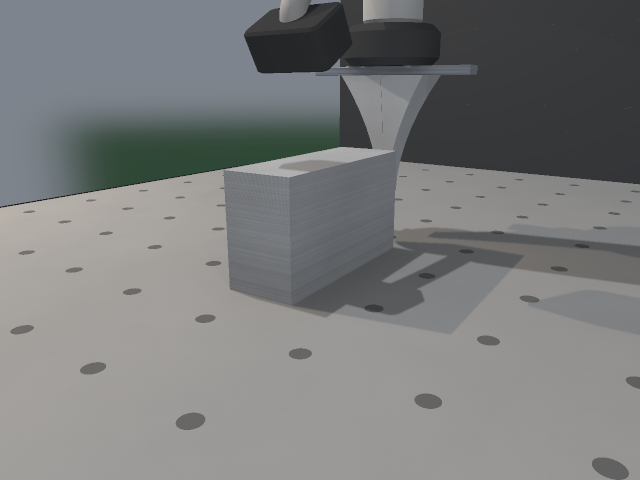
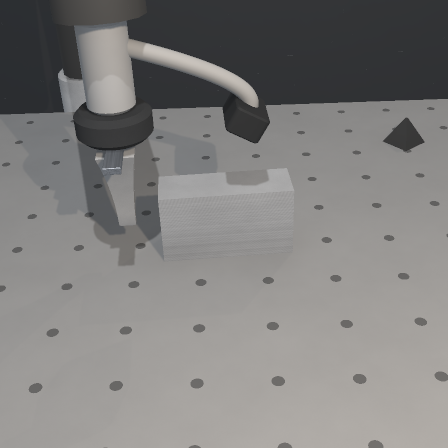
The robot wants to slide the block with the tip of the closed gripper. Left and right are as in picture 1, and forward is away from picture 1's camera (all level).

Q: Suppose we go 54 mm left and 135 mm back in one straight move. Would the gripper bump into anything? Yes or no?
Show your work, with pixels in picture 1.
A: Path of the gripper's tip: (387, 193) to (311, 247)
Height above the table: 30 mm to 30 mm
After 22 mm, a finger hits the block at (373, 149).
Answer: Yes
